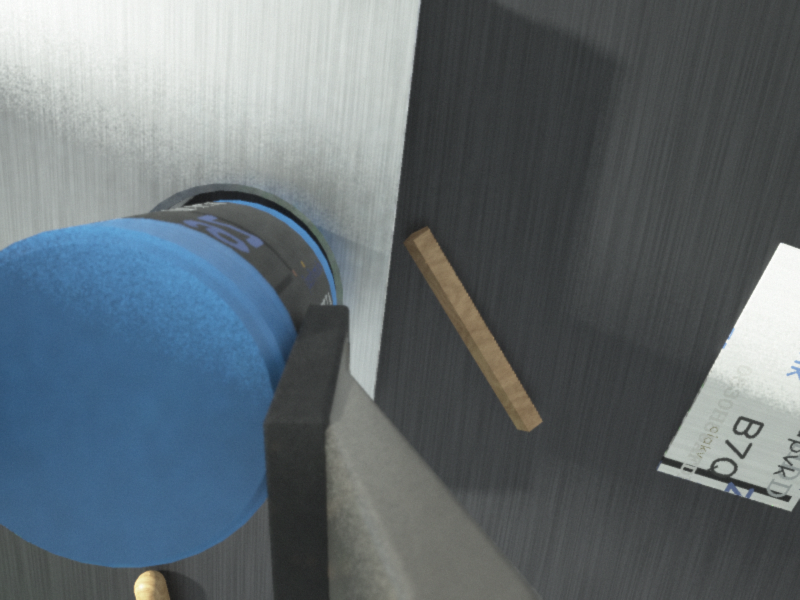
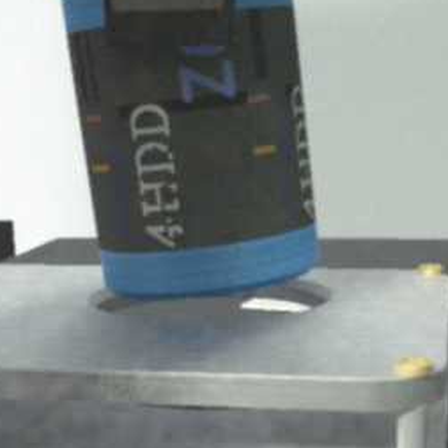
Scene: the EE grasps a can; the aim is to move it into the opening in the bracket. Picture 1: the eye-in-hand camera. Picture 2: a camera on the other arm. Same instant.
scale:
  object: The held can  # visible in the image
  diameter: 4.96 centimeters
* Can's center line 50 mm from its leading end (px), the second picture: (184, 52)
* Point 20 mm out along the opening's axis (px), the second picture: (208, 206)
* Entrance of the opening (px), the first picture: (232, 295)
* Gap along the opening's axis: 3.4 mm
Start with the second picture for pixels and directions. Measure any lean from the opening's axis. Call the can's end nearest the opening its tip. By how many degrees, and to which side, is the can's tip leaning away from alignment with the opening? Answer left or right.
5.9 degrees, right
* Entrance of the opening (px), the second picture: (211, 294)
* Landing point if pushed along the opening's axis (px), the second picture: (213, 293)
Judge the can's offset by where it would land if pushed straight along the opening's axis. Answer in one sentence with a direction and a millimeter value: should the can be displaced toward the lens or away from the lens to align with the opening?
It should be displaced 2.1 mm toward the lens.
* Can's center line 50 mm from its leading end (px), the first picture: (162, 364)
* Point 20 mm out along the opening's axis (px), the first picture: (210, 322)
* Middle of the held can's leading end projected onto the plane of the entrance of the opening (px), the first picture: (240, 296)
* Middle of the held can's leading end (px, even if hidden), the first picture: (237, 300)
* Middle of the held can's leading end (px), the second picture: (213, 278)
